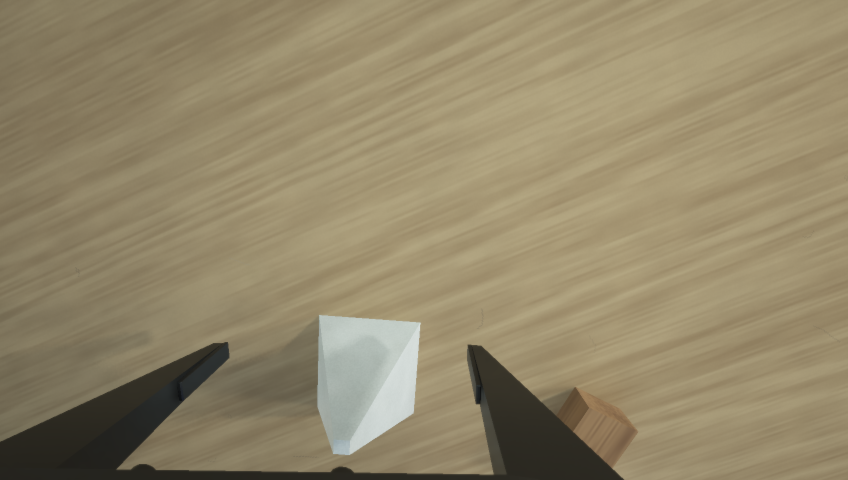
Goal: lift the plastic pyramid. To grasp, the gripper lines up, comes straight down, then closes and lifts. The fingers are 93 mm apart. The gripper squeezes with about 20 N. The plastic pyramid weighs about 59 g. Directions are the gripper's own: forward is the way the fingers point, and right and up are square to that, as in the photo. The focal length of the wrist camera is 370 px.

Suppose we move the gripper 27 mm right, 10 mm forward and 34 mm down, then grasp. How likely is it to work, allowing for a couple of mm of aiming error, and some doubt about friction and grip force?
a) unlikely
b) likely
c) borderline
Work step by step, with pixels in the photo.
Open fingertips: [311, 412] and [526, 415]
Their height above the table: 41 mm
Way in: clear.
The fingers overlap it by 19 mm from their tips.
Width at the pads: 21 mm
Once gripped, the pads press on it about 20° from head-on.
Weight: about 59 g
Center of mass: [361, 383], 1 mm horizontally from the middle of where it's gripped
The pads can hold that.
Answer: b
